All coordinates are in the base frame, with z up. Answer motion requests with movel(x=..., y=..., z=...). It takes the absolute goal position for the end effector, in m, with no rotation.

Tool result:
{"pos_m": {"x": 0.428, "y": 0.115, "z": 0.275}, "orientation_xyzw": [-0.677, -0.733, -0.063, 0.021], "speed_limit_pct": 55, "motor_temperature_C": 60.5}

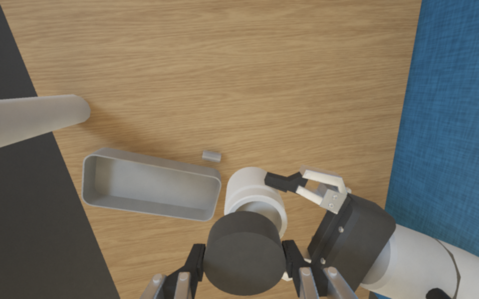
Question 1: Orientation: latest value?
[-0.677, -0.733, -0.063, 0.021]
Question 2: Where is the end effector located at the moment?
{"x": 0.428, "y": 0.115, "z": 0.275}
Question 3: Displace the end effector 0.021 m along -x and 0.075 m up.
movel(x=0.407, y=0.115, z=0.350)
